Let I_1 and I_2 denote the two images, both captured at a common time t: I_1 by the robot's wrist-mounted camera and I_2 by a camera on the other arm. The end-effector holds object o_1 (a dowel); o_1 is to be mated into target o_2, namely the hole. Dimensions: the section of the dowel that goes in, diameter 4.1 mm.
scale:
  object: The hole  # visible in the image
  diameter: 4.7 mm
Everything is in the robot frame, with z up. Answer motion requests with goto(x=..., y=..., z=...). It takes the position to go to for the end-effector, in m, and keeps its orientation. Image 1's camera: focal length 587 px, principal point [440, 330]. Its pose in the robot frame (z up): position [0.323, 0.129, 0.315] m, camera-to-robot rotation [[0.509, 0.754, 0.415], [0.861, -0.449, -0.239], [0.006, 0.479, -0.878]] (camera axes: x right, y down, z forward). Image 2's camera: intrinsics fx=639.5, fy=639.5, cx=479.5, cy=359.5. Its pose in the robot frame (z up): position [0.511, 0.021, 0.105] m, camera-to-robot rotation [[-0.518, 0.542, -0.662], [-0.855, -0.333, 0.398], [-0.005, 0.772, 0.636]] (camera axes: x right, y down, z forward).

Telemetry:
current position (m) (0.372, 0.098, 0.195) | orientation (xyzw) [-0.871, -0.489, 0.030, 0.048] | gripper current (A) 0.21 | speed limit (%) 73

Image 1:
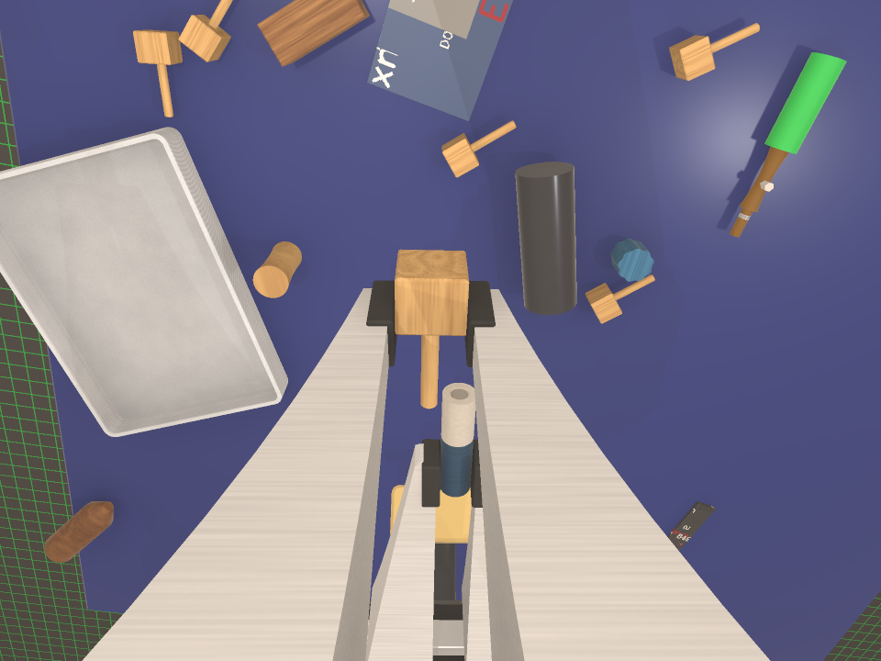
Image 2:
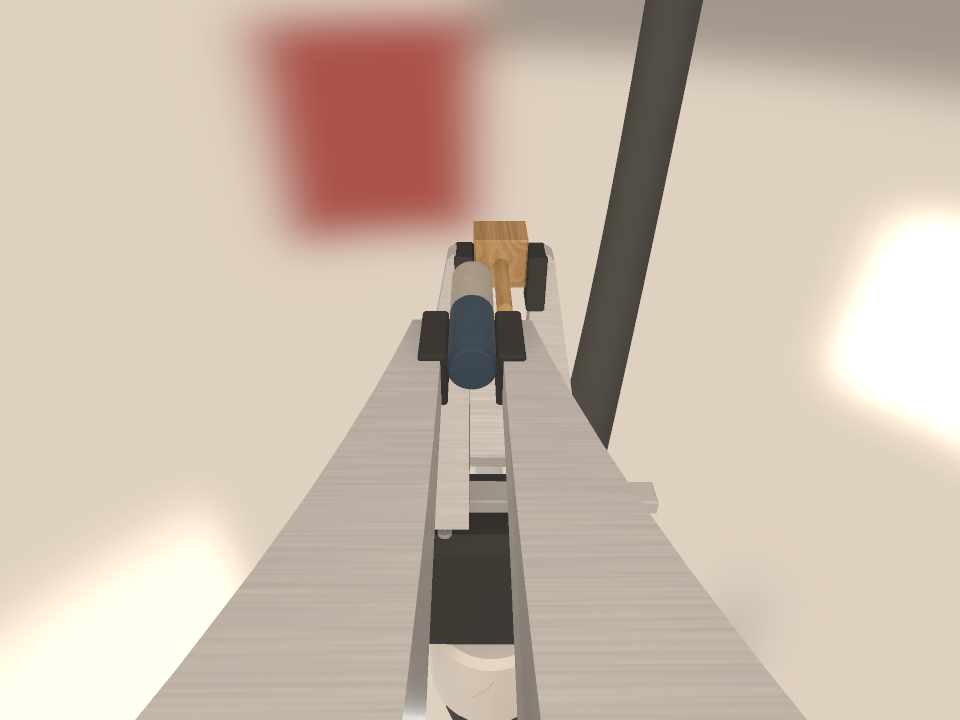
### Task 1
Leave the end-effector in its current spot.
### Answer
goto(x=0.372, y=0.098, z=0.195)
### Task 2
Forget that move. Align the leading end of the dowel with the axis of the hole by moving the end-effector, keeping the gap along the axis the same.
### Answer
goto(x=0.375, y=0.105, z=0.183)
